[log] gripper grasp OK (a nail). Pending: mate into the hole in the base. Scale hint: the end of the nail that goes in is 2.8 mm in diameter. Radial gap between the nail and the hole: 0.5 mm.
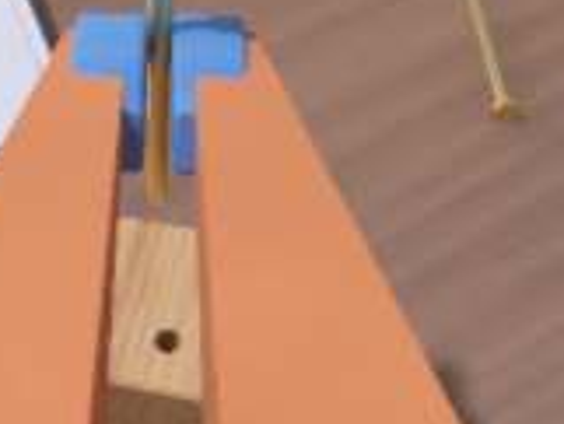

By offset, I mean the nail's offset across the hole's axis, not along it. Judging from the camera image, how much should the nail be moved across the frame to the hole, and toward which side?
3.3 mm toward the left
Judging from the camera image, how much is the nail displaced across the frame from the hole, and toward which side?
3.3 mm toward the right
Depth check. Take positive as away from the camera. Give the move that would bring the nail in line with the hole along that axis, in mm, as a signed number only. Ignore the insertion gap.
-5.5
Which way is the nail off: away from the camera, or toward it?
away
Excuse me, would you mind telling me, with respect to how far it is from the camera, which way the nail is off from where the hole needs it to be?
Too far from the camera
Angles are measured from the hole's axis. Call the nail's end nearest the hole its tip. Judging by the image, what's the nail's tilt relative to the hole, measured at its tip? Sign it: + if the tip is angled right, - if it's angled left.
-8°
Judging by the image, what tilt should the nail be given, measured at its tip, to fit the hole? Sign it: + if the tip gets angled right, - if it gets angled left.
8°
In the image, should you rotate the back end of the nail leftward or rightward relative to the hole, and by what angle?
Leftward, 8°
